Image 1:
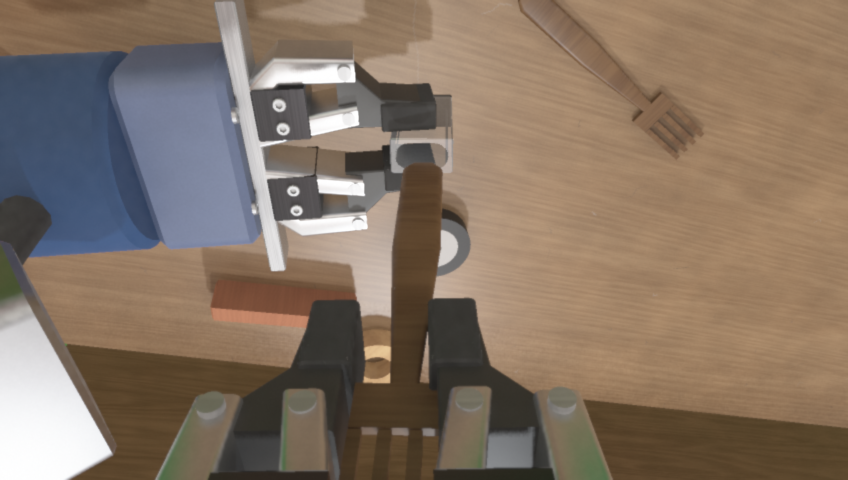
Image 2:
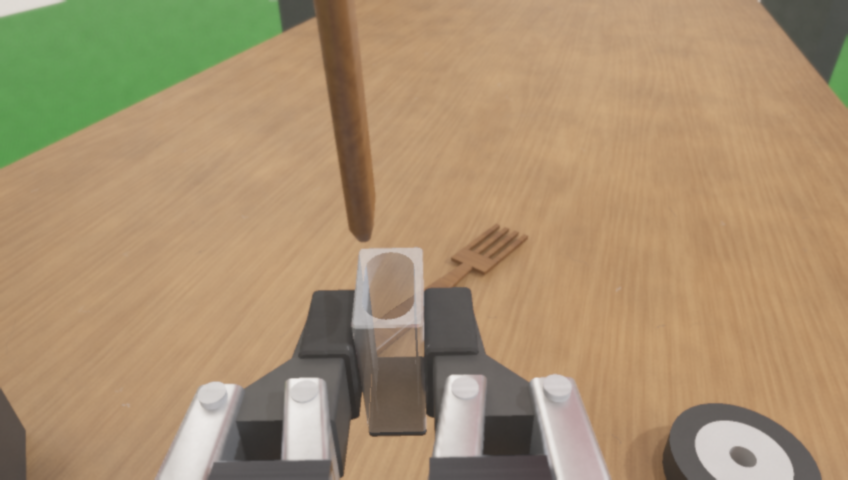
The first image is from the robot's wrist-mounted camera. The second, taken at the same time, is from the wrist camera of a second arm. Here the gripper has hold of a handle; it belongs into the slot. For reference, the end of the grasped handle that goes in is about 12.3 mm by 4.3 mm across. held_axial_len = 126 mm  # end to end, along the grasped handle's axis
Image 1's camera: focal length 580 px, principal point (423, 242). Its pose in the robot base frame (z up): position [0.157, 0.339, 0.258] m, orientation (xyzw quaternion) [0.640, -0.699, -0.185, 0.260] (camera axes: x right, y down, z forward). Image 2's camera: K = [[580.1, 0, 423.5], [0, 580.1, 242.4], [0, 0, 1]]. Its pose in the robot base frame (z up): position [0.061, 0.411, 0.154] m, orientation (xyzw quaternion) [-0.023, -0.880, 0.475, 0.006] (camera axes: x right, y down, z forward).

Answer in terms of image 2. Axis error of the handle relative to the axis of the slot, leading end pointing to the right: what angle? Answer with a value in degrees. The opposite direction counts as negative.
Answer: 1
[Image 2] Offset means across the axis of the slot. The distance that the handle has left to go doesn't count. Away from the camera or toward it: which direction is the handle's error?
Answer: Away from the camera.
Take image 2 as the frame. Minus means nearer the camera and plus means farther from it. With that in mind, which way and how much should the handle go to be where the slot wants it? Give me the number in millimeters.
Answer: -1.4 mm
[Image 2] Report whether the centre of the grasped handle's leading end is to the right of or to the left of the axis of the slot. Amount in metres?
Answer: Left, 0.0034 m
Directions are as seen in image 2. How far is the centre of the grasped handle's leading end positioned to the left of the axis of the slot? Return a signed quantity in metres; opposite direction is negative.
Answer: 0.0034
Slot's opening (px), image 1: (421, 156)
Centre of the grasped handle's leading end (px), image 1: (423, 166)
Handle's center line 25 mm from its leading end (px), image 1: (419, 208)
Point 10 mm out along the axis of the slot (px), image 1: (420, 171)
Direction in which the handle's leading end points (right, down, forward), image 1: [0.04, -0.58, 0.81]
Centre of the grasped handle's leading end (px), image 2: (364, 228)
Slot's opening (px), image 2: (389, 283)
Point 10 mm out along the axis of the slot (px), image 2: (385, 245)
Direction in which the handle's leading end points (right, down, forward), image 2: [0.03, 0.73, 0.68]
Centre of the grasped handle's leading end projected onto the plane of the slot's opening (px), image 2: (370, 280)
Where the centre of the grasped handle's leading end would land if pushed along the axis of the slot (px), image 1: (424, 146)
